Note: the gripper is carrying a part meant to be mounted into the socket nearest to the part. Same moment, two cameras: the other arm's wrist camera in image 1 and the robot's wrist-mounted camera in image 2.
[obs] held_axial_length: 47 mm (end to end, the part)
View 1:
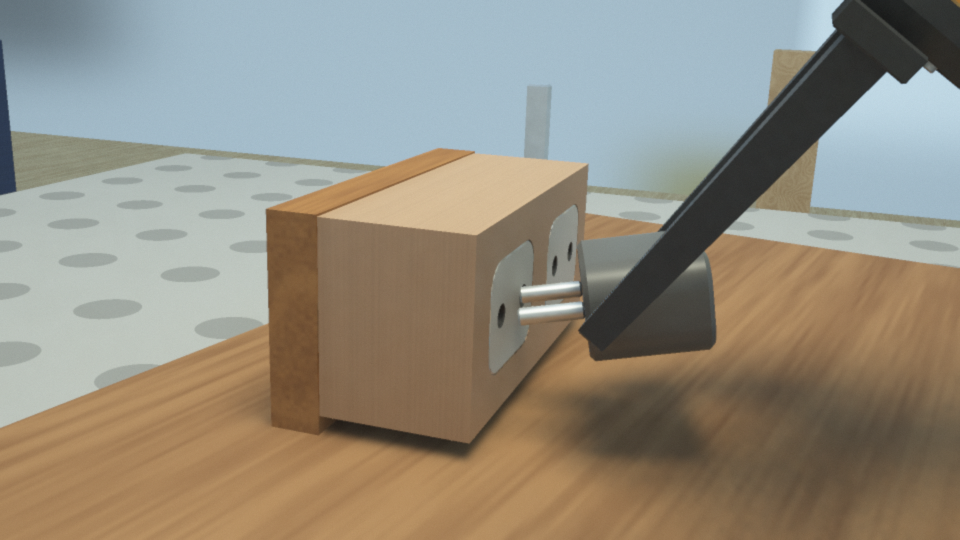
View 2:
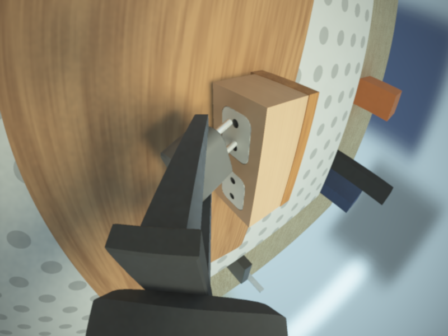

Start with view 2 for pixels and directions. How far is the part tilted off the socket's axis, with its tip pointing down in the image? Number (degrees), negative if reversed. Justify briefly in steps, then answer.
Tip at [232, 132]
20 mm back along its center line: [211, 151]
If it were straight, that would be at [207, 142]
The difference has a component of 10.1 px down in the image
At about 1.63 px/mm, that's 10.1 / 1.63 = 6.2 mm
Its rear end leans asin(6.2 / 20) = 18° that way, so its tip points up in the image
Answer: -18

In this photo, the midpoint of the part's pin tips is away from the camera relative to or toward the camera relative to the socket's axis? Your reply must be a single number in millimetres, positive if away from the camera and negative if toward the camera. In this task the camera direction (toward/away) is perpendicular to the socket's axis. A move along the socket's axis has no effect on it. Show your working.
View 2: tip at [232, 132], socket at [234, 135]
View 1: tip at [519, 305], socket at [512, 305]
Let g be the gap along the axis, d the offset away from view 2's camera, and s the offset downward in view 2
s ≈ -2.6 mm
In view 2 it looks 0.3 mm out along the axis: 0.84 g + 0.54 d + 0.01 s = 0.3
In view 1 it looks -0.1 mm across the axis (down is positive): 0.53 d - 0.84 s = -0.1
Solving: g = 3.2 mm, d = -4.3 mm
Answer: -4.3

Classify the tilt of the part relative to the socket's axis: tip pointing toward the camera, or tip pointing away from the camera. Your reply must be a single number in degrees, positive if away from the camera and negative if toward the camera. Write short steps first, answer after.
Tip at [232, 132]
20 mm back along its center line: [211, 151]
If it were straight, that would be at [207, 142]
The difference has a component of 0.6 px away from the camera
At about 0.7 px/mm, that's 0.6 / 0.7 = 0.9 mm
Its rear end leans asin(0.9 / 20) = 3° that way, so its tip points toward the camera
Answer: -3
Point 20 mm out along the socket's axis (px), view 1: [587, 315]
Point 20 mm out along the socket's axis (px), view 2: [210, 145]
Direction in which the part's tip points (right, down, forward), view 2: [0.67, -0.65, 0.36]
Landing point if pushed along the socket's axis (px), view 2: [236, 130]
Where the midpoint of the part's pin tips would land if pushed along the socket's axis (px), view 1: [507, 304]
